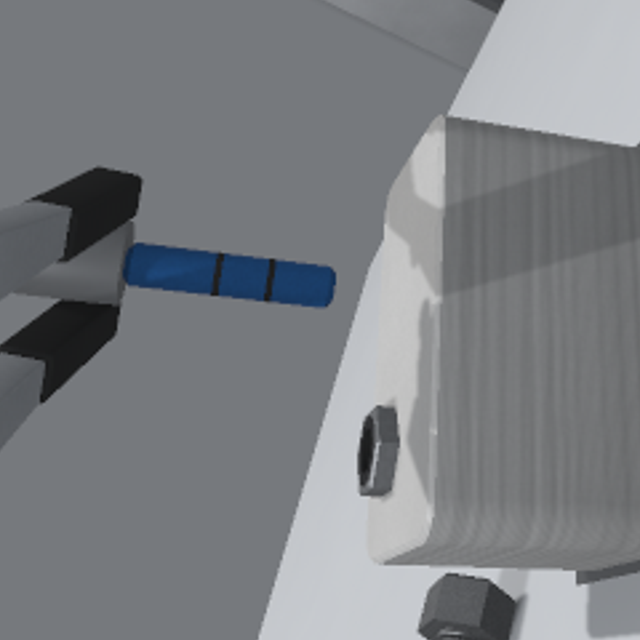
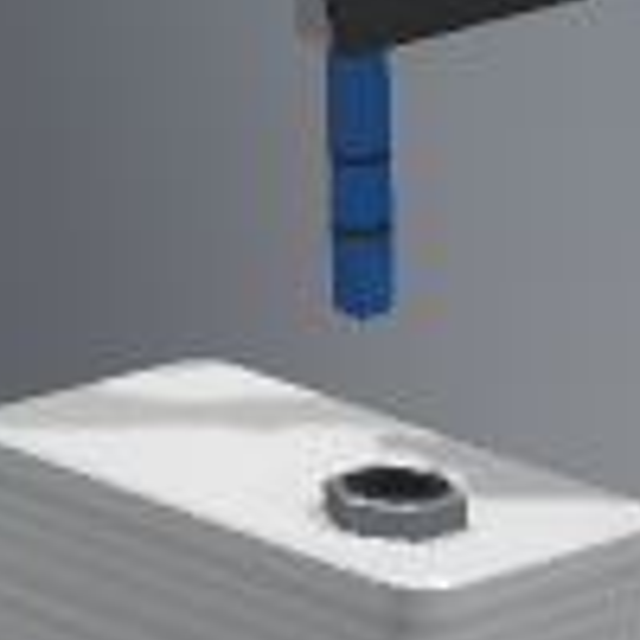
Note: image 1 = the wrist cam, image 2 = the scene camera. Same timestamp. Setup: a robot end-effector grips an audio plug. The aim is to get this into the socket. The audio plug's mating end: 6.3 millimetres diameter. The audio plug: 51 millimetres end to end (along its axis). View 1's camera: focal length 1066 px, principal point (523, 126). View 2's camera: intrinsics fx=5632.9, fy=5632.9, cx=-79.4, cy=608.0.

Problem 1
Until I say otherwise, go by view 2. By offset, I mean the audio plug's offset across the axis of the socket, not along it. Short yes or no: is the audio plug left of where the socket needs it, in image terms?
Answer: Yes

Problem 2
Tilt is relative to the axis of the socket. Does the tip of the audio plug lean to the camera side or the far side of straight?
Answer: It leans to the far side, by 2°.

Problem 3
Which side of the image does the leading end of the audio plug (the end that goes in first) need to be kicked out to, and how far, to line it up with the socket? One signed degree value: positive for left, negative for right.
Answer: 5°

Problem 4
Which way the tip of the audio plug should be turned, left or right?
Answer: It should be turned to the left.

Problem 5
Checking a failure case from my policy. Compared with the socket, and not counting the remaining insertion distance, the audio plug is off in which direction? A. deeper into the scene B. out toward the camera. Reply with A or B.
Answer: A
